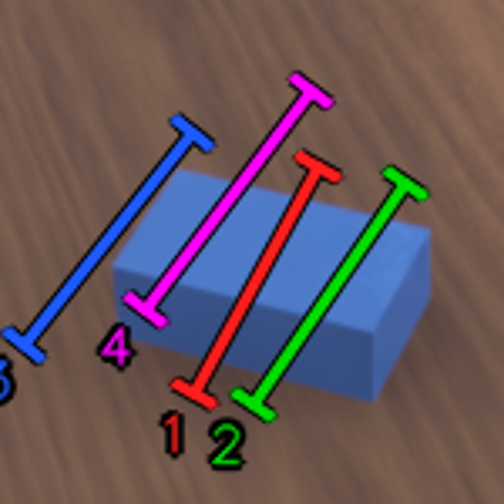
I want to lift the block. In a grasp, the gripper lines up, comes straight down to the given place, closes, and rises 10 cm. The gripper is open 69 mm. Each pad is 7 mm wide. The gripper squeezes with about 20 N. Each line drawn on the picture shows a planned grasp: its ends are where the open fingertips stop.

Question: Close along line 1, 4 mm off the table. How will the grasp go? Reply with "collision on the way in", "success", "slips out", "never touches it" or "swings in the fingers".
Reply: success
